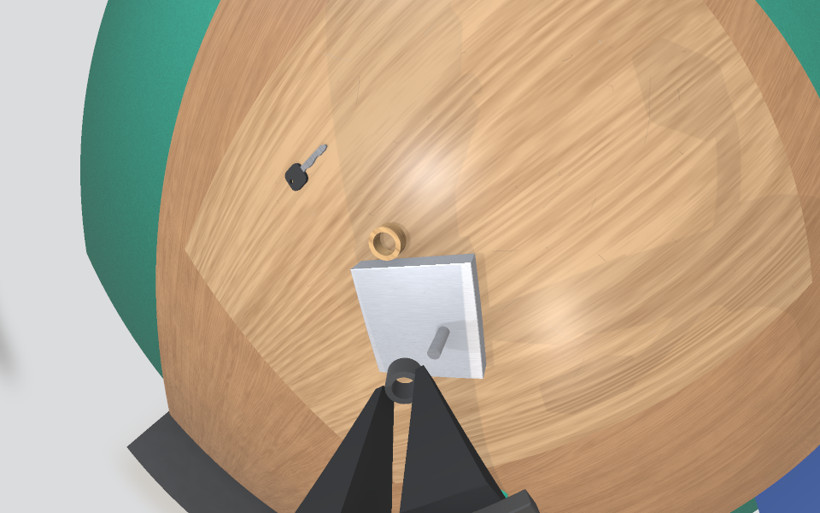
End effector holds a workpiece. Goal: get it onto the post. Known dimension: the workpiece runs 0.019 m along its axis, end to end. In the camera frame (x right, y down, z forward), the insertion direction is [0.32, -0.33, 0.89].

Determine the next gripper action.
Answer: Swing the workpiece's rear end 12° left and 20° away from the camera, pivoting on its leading end. Move the workpiece 10.9 mm right and 5.7 mm toward the camera. Then guide it straight on.

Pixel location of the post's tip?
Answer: [433, 354]

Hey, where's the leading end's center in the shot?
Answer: [405, 373]

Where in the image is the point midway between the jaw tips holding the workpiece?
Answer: [404, 384]

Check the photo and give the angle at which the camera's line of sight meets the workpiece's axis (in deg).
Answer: 28

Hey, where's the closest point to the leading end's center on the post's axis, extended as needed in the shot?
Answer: [423, 375]

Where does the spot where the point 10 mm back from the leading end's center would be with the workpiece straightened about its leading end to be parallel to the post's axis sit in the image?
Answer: [399, 383]

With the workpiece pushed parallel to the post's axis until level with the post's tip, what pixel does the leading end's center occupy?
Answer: [416, 352]
